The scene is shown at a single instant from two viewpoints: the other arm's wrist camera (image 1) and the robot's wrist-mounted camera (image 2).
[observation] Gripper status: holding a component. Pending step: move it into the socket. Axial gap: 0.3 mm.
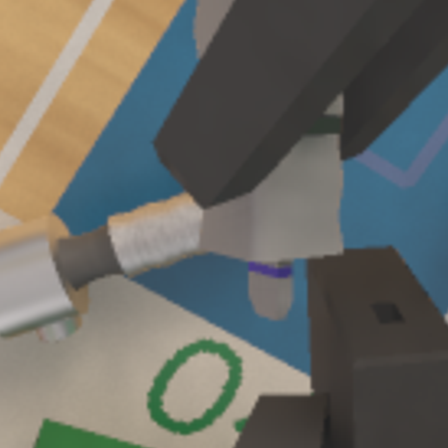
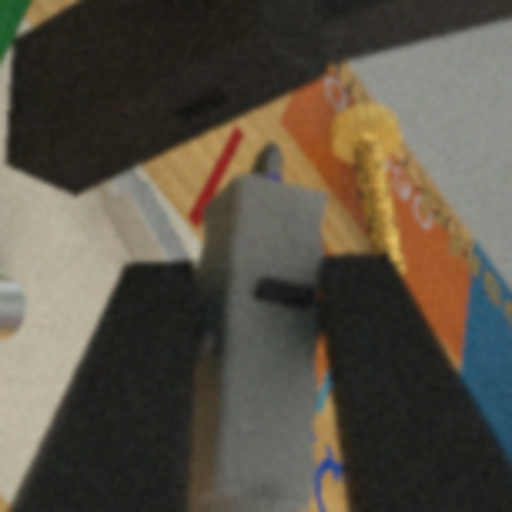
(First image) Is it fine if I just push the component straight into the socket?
Not yet. Tilt the component's tail end 2° left and 7° to the near side, pivoting on its tip. Twist it 27° clockwise, as seen from its tail end. Move the component 10.4 mm right and 0.7 mm to the far side. Then push it straight in.
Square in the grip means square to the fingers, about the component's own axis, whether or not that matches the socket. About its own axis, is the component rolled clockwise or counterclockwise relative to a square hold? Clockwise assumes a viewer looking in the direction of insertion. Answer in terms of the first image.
Clockwise
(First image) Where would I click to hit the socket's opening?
[387, 312]
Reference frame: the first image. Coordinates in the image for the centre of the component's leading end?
[270, 316]
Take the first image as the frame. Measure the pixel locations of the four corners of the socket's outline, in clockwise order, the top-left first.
[369, 303], [393, 301], [405, 321], [380, 323]
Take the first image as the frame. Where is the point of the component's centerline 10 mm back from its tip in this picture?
[269, 205]
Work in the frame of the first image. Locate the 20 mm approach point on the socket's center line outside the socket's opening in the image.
[381, 91]
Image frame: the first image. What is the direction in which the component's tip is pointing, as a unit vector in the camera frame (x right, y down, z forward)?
[0.00, 0.99, 0.13]
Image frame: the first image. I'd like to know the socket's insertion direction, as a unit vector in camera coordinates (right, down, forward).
[0.03, 0.97, 0.25]
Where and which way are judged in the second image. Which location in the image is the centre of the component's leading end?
[267, 149]
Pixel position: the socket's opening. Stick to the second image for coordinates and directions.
[201, 105]
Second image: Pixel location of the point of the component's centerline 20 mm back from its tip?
[253, 343]
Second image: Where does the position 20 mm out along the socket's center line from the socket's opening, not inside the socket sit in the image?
[208, 304]
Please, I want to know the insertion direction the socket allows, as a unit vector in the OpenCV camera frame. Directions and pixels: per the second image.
[-0.04, -0.84, 0.54]
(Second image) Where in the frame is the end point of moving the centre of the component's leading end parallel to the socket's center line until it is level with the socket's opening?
[266, 146]
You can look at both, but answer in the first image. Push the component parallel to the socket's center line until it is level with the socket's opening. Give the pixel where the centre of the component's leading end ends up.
[270, 320]
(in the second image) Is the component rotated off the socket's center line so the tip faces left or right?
Right
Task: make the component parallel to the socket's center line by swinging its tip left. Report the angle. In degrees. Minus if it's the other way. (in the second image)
+7
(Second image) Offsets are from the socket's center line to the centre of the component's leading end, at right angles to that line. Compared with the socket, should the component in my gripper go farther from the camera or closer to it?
It should go closer to the camera.
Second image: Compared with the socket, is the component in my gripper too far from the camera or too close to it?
It's too far from the camera.
